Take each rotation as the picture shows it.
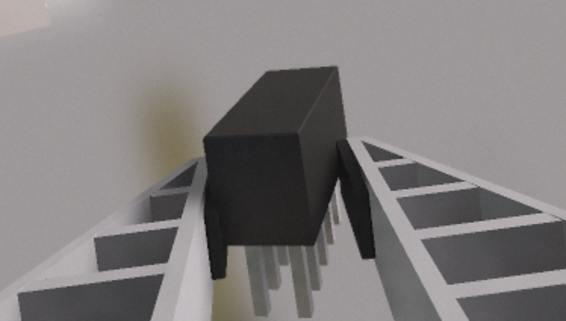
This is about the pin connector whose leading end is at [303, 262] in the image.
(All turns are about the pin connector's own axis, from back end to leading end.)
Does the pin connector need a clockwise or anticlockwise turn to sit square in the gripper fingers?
anticlockwise
